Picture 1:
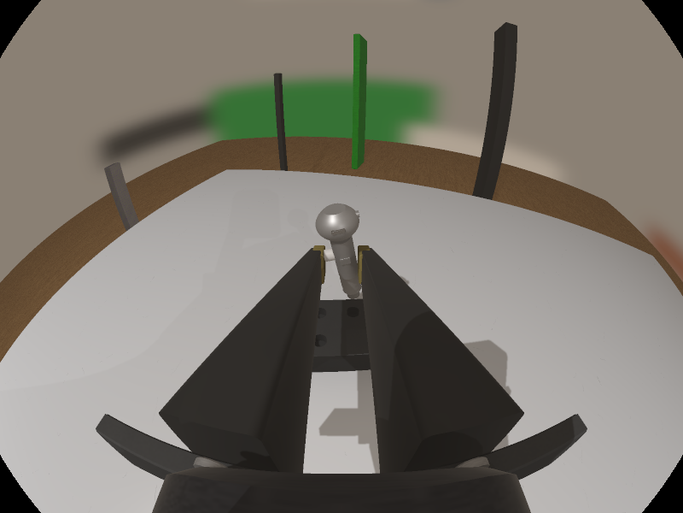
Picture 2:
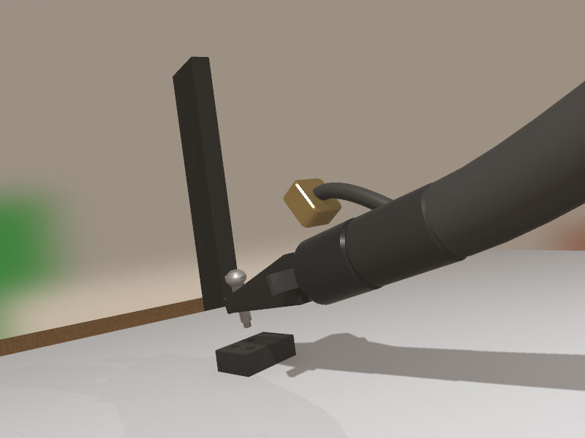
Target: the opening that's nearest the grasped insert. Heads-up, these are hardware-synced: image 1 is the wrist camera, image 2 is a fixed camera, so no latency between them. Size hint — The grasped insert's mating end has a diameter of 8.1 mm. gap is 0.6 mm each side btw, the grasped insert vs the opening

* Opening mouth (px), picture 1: (353, 311)
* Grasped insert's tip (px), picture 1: (353, 294)
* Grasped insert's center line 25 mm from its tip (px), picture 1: (347, 266)
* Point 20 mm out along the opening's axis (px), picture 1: (354, 291)
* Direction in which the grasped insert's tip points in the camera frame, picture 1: [0.18, 0.74, 0.65]
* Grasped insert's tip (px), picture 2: (247, 326)
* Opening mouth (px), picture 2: (251, 340)
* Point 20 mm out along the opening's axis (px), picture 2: (248, 321)
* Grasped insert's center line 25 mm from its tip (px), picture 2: (242, 304)
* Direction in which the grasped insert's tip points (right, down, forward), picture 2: [0.20, 0.96, 0.20]
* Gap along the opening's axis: 14.7 mm
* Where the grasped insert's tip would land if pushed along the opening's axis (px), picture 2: (249, 340)
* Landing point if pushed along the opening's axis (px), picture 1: (352, 309)

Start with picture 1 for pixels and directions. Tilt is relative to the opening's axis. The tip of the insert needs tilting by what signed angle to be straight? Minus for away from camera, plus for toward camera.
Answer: +5°

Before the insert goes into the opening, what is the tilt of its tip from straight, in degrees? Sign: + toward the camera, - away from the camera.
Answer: -5°

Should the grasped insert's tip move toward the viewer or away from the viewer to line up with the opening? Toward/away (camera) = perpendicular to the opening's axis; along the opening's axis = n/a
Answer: Toward

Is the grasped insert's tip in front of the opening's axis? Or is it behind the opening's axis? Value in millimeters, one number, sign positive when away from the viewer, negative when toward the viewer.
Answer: +2.2

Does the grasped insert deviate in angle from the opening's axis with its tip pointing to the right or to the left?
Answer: Right

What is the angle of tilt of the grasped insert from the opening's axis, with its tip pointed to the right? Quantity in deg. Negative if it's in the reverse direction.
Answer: +10

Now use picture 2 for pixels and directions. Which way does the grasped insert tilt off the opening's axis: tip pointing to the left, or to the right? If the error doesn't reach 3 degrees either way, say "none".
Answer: Right

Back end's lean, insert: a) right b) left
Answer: b
